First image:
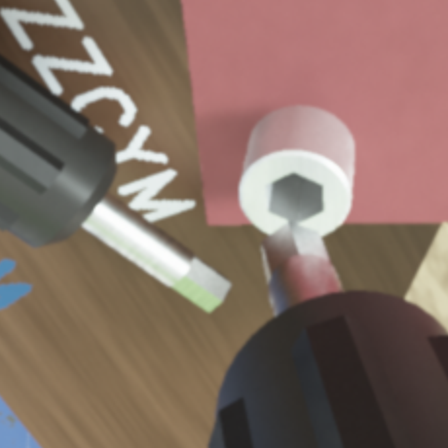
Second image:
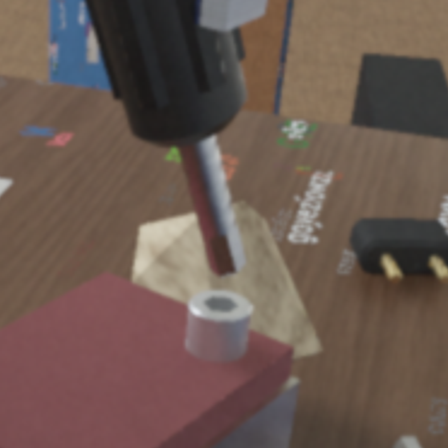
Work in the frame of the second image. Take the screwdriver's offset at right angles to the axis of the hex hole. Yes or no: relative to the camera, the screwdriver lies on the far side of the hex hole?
Yes

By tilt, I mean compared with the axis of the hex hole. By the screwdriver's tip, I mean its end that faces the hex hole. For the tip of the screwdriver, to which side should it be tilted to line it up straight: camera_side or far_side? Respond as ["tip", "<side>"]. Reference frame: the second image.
["tip", "camera_side"]

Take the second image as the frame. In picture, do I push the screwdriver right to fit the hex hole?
No

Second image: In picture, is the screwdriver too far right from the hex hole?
Yes

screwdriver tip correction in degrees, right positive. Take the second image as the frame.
-19

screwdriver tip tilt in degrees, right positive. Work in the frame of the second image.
19
